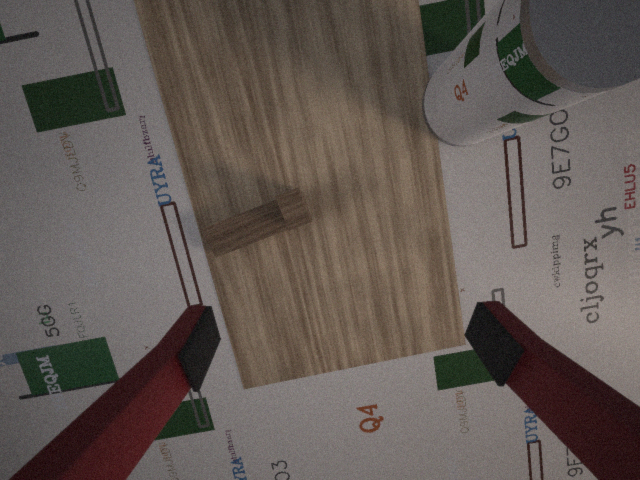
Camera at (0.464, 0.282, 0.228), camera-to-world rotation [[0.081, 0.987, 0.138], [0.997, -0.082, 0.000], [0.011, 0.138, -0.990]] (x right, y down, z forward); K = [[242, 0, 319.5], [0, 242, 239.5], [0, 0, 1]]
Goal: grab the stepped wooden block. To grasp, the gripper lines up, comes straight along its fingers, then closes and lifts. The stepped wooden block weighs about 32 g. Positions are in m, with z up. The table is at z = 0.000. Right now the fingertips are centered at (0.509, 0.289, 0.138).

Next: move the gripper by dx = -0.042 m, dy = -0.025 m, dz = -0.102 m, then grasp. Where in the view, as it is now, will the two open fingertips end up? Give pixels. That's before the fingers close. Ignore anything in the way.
(231, 213) and (357, 212)

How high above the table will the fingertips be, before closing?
0.036 m

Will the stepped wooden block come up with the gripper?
Yes
